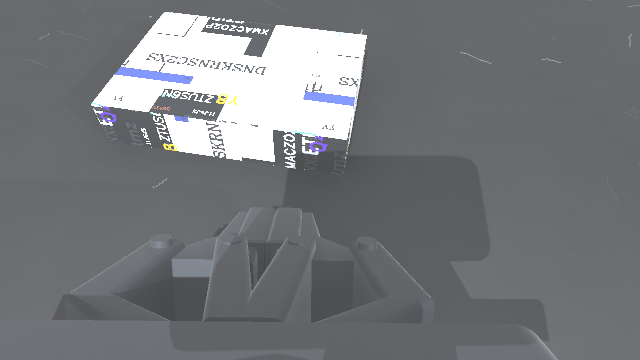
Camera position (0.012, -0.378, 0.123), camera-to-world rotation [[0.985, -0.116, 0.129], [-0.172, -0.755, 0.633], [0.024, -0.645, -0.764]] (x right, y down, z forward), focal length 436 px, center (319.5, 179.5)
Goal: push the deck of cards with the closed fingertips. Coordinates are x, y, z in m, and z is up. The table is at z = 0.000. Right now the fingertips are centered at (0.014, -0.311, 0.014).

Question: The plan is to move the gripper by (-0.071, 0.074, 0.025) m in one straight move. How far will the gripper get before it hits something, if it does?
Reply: All the way

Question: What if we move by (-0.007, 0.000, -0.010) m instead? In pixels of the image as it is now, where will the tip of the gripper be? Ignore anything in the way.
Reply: (256, 269)

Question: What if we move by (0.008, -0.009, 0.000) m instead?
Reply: (308, 272)
